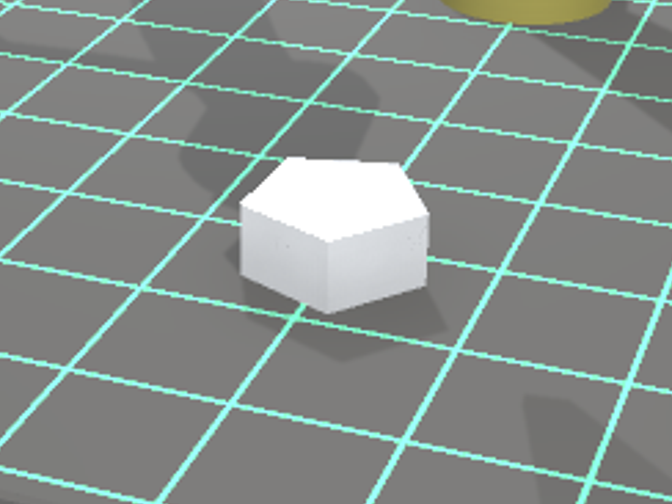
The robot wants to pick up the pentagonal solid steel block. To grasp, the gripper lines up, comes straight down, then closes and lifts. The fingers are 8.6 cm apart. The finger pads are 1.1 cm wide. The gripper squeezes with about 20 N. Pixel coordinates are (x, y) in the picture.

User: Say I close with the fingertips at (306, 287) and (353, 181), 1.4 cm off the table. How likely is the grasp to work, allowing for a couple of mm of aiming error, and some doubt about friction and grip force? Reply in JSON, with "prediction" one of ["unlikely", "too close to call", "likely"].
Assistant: {"prediction": "likely"}
